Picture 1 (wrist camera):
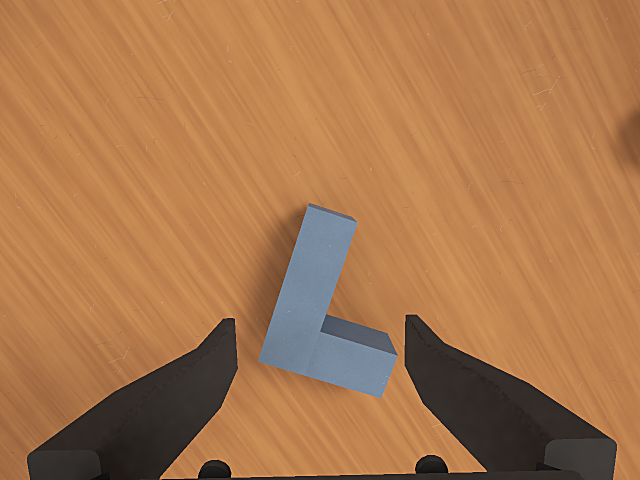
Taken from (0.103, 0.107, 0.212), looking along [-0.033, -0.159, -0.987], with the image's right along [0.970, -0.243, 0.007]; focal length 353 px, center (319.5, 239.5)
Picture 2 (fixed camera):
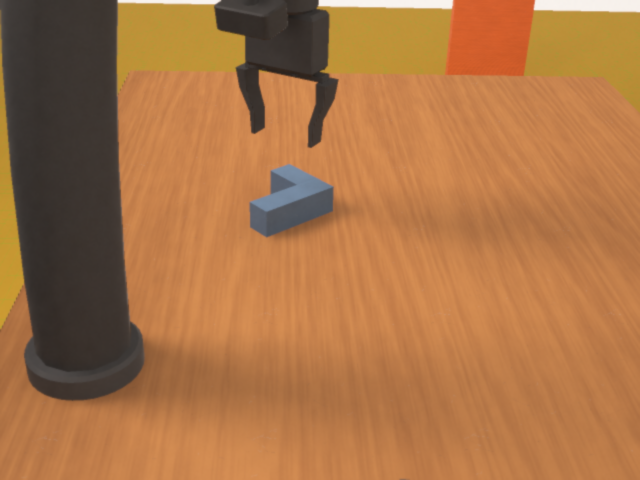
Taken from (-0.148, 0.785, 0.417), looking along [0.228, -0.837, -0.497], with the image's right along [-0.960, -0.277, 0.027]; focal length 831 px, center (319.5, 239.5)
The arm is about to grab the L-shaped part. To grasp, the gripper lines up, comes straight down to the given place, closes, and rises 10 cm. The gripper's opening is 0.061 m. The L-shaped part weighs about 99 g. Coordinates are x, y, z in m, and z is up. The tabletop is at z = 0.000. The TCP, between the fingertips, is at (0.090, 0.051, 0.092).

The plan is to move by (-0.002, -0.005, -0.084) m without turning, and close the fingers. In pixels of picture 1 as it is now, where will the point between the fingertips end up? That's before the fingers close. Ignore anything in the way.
(318, 287)

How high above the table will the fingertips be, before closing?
0.008 m

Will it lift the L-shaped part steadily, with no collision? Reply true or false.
true

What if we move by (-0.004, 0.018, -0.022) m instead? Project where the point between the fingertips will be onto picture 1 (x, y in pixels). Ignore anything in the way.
(300, 281)
